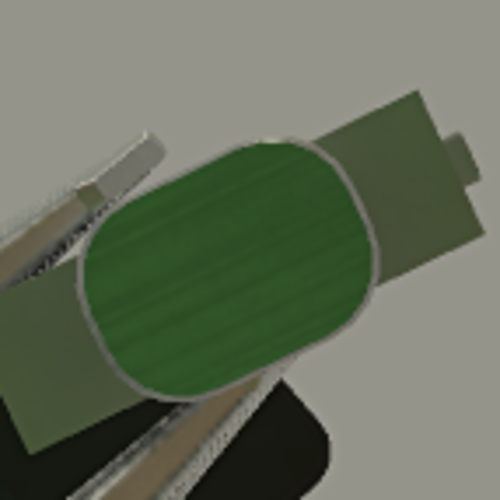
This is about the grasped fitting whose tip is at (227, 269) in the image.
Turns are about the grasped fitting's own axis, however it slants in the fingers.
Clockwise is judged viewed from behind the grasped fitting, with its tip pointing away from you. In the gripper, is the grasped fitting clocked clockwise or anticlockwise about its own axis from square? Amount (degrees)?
16° anticlockwise
